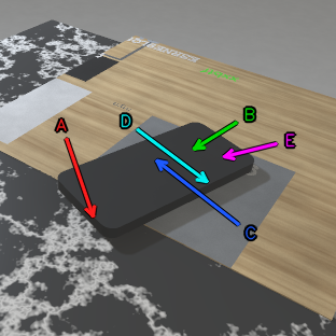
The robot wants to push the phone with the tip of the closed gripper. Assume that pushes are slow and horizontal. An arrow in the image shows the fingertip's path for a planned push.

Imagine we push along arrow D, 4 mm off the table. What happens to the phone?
It slides, and turns clockwise by about 40° (seen from above).
